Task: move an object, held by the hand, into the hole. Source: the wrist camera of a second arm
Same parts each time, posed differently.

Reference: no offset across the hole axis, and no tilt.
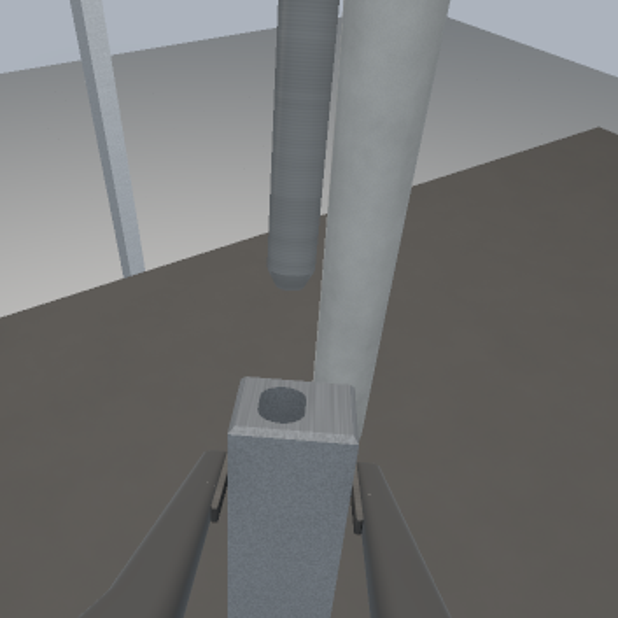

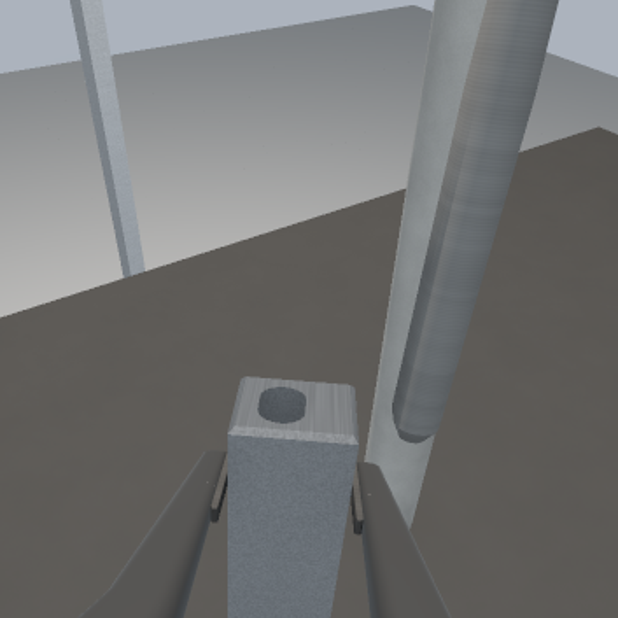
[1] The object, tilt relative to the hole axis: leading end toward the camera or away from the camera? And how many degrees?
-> 0.3 degrees toward
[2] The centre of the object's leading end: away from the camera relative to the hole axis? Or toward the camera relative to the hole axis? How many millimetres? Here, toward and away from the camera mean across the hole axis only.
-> 8.9 mm toward
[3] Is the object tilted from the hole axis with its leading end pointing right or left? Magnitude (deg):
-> 1.4 degrees left
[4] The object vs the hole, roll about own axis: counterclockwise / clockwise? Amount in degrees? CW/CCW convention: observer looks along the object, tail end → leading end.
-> 1.7 degrees clockwise
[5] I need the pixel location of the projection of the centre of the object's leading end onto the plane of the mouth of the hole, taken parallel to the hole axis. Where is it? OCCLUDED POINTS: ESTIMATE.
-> (408, 441)
